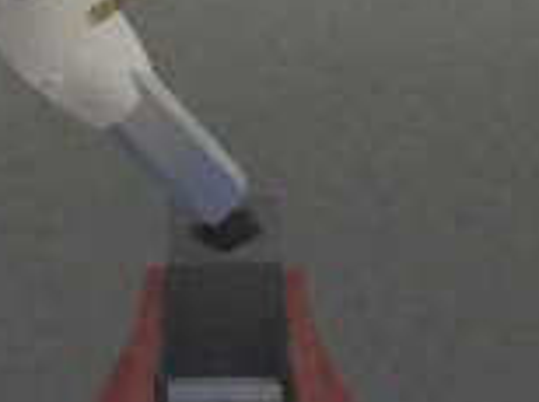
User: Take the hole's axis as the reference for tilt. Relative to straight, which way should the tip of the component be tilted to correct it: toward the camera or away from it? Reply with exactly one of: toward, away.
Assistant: away
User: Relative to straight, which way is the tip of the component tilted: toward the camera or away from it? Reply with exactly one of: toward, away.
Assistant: toward
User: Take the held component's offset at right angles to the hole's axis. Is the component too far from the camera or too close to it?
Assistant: Too close to the camera, by 3.2 mm.
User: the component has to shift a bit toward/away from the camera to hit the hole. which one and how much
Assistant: away, 3.2 mm
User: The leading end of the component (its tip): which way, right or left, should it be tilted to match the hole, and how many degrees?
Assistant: Left, 39°
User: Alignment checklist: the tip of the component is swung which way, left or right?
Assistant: right
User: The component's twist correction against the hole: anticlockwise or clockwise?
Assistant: The twist correction is anticlockwise.
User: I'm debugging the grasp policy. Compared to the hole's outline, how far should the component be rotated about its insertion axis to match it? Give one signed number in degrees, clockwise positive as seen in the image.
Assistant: -13°
